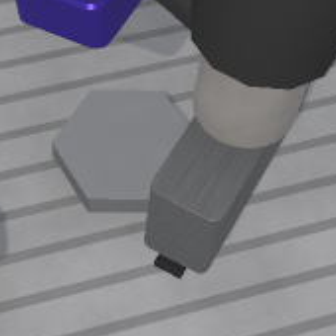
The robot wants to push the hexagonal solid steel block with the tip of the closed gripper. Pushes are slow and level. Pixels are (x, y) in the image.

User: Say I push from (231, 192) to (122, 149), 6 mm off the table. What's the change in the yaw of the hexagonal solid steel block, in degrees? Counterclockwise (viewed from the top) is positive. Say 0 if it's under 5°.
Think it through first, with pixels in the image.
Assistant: In the image, it goes mostly left.
The center of mass is at (126, 150).
The push's line passes through the center of mass.
Pushing left, through the center of mass, slides it with almost no turn.
Answer: 0
